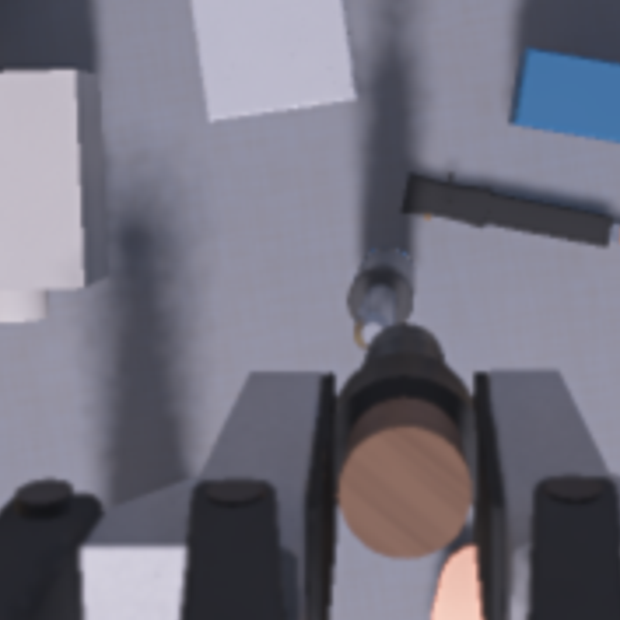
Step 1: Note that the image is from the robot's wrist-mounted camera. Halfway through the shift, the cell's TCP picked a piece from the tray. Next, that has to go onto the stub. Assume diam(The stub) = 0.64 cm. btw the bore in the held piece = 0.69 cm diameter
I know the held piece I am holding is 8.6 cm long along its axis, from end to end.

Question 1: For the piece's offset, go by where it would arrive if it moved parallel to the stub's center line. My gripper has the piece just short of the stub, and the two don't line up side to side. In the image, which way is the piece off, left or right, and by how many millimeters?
Right, 5.2 mm
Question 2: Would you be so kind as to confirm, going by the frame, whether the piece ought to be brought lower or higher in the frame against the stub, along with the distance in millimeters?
Higher, 1.1 mm
